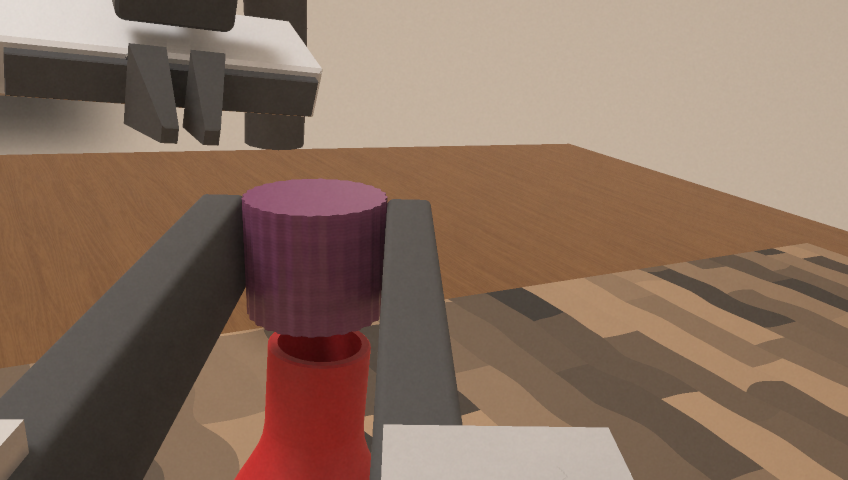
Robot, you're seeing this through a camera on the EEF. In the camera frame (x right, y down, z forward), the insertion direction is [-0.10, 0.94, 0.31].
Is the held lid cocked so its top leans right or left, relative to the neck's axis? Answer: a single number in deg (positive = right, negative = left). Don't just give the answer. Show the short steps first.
Bottom at [317, 307]
20 mm back along its center line: [315, 206]
If it were straight, that would be at [323, 206]
The difference has a component of 7.6 px left
At about 5.56 px/mm, that's 7.6 / 5.56 = 1.4 mm
Its top leans asin(1.4 / 20) = 4° that way, so its bottom points right
Final answer: -4
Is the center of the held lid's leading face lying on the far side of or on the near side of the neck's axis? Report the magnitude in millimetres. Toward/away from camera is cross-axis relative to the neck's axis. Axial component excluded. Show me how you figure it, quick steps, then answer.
Bottom at [317, 307], neck at [319, 341]
Gap along the axis ≈ 10.0 mm
Pushed straight on, it lands at [314, 354]
Its miss has a component of 12.6 px to the near side
Scale that way ≈ 2.35 px/mm
Offset = 12.6 / 2.35 = 5.4 mm
Final answer: Near side, 5.4 mm
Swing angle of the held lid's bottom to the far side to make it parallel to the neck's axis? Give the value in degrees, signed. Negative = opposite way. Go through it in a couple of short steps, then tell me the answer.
Bottom at [317, 307]
20 mm back along its center line: [315, 206]
If it were straight, that would be at [323, 206]
The difference has a component of 0.2 px to the far side
At about 1.56 px/mm, that's 0.2 / 1.56 = 0.1 mm
Its top leans asin(0.1 / 20) = 0° that way
Final answer: 0
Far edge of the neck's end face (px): [321, 320]
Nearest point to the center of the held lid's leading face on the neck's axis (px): [322, 296]
